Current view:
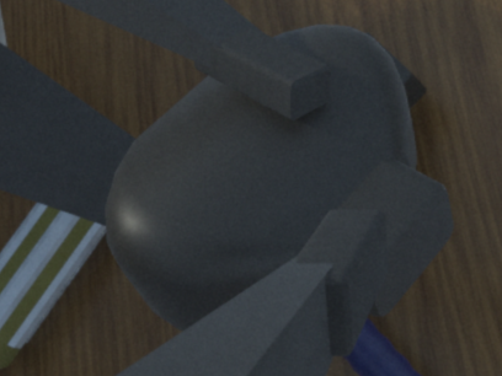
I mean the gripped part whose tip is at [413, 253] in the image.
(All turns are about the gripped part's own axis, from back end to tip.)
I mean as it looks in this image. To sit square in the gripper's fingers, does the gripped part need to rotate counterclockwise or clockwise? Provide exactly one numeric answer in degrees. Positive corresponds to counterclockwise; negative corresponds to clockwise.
-21
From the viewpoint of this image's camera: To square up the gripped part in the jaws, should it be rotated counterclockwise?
no
